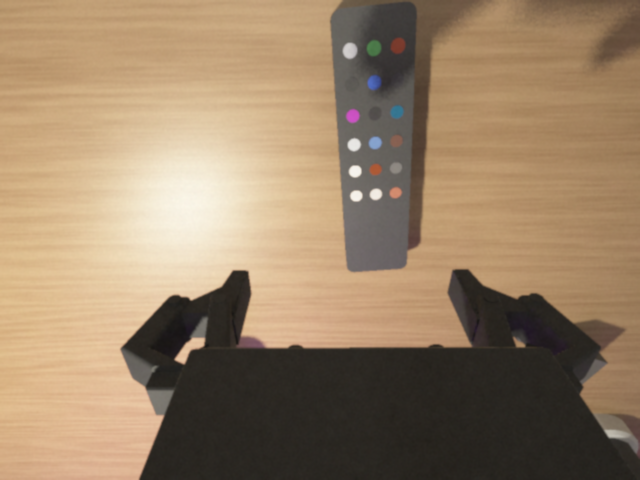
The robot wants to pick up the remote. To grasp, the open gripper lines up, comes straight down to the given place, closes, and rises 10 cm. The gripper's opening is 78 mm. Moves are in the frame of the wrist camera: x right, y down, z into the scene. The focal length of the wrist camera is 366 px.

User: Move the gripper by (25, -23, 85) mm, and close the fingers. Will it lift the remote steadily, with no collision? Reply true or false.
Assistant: false

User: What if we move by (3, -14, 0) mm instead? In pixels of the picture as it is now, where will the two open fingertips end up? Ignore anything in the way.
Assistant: (258, 246) and (458, 245)

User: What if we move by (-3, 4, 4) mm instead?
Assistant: (244, 291) and (438, 291)

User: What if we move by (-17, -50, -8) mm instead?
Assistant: (199, 149) and (409, 147)
